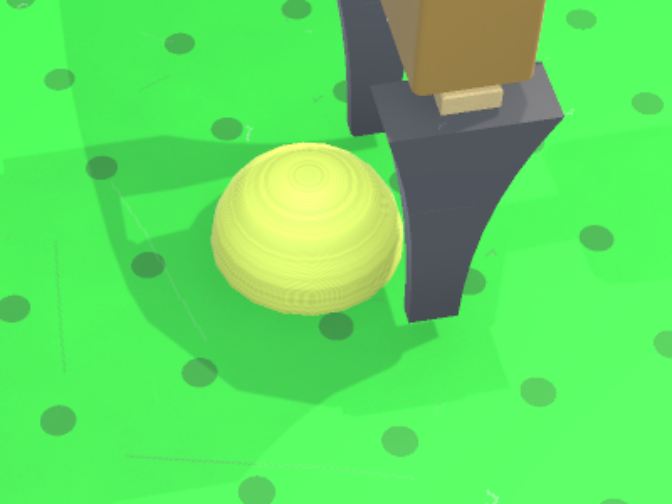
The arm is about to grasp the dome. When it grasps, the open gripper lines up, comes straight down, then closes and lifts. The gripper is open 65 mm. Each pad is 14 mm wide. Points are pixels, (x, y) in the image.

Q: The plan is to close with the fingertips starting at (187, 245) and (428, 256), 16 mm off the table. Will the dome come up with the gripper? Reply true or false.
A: false
